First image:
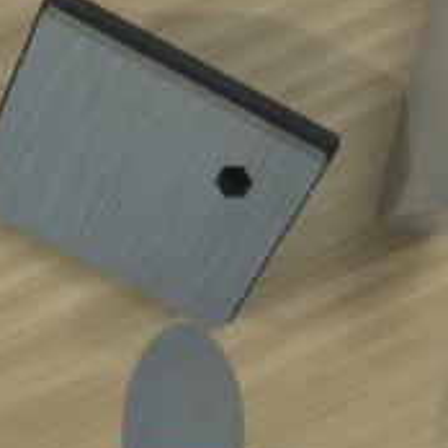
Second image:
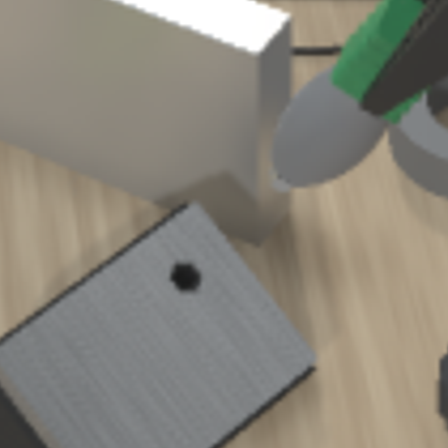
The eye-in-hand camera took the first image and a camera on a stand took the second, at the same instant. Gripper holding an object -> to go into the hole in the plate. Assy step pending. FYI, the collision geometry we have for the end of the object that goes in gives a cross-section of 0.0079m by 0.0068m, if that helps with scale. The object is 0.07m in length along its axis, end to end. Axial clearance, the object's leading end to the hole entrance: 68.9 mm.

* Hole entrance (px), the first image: (233, 182)
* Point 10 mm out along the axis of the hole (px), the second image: (199, 264)
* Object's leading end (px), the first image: (182, 328)
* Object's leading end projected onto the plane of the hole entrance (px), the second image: (177, 275)
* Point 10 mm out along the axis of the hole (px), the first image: (228, 200)
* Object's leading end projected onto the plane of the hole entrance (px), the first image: (230, 173)
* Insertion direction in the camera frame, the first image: [0.16, -0.53, 0.83]
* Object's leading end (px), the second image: (280, 181)
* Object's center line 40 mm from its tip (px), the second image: (356, 97)
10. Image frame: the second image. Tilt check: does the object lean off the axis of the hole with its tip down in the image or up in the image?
Down
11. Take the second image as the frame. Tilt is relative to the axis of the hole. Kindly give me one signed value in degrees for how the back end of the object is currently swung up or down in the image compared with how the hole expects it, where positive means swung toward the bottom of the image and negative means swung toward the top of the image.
-9°
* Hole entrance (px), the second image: (186, 277)
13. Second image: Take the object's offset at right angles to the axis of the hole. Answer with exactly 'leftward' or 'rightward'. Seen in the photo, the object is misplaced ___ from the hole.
leftward
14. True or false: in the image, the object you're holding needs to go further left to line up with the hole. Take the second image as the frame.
False
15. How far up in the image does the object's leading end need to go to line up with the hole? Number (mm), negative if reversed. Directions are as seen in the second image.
0.0
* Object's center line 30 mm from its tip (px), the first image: (183, 429)
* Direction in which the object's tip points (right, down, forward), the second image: [-0.47, 0.55, 0.69]
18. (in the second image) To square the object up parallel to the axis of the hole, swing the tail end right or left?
Left
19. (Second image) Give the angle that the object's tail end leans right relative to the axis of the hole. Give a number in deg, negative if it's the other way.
+3
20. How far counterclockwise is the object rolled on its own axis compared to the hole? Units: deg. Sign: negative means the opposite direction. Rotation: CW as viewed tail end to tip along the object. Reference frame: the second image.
+22
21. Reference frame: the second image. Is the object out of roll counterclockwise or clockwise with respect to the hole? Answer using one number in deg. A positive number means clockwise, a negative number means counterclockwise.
-22
